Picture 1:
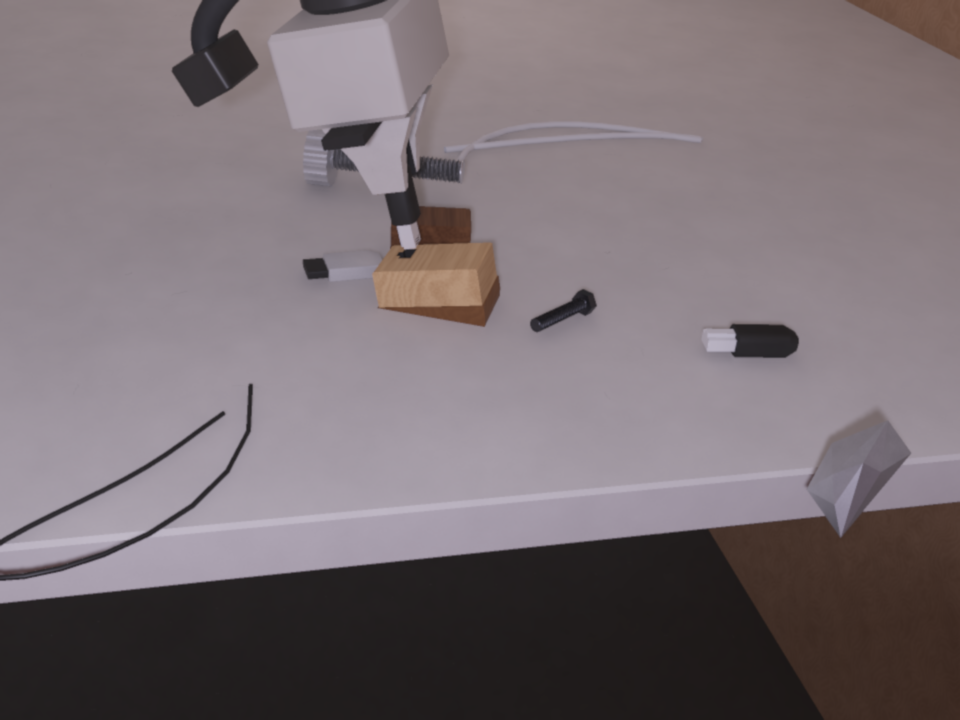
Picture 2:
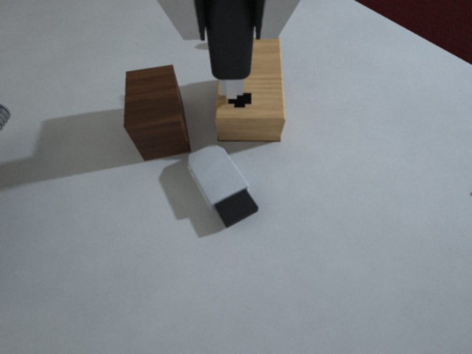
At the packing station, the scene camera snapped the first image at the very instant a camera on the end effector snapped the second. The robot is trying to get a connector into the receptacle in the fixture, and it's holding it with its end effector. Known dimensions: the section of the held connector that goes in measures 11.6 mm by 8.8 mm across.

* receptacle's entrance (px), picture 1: [407, 253]
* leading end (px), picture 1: [412, 244]
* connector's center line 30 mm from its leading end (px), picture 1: [400, 194]
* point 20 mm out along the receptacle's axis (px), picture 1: [401, 219]
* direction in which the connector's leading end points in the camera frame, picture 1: [0.19, 0.85, 0.49]
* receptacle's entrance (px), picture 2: [239, 98]
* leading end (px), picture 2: [231, 90]
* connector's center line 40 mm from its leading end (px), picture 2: [229, 11]
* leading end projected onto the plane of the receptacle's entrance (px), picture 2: [231, 94]
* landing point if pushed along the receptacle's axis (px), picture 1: [413, 250]

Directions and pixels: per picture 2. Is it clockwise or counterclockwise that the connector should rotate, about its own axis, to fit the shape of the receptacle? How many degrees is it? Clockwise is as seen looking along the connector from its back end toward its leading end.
clockwise, 3°

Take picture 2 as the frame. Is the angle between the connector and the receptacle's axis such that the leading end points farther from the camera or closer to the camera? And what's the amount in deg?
farther, 3°

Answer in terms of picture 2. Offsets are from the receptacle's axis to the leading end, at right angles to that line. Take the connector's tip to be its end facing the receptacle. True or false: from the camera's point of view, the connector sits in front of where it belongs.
False

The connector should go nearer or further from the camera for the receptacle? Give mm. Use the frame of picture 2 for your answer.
Nearer, 2 mm.

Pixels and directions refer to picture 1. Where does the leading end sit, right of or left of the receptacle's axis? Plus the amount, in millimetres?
right, 4 mm
